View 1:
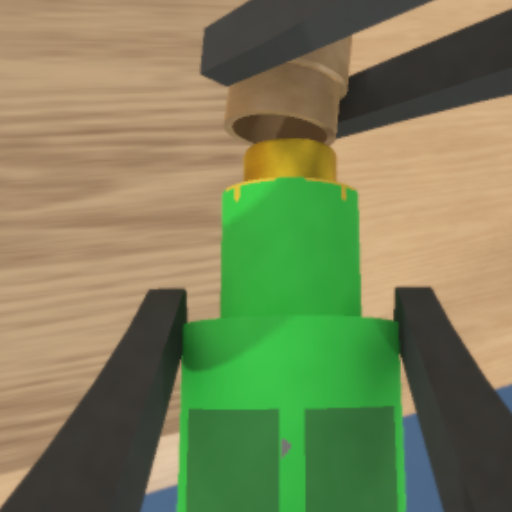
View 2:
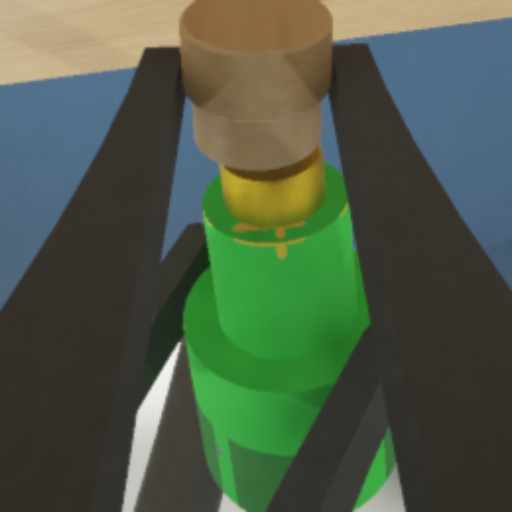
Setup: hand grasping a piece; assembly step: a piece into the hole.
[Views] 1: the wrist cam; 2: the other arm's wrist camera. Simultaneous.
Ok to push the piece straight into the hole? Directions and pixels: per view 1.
No. Swing the piece's back end 6.4° left, pivoting on its tip. Move the piece 2.7 mm left and 0.5 mm closer to the camera. Then guide it straight in.
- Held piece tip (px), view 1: (290, 153)
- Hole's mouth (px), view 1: (279, 132)
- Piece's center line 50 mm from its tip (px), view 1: (291, 398)
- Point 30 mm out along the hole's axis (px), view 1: (263, 272)
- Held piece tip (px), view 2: (270, 152)
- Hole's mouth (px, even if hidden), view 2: (257, 130)
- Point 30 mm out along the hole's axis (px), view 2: (259, 254)
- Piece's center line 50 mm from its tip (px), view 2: (293, 357)
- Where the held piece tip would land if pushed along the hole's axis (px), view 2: (270, 134)
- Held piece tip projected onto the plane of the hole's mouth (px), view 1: (292, 135)
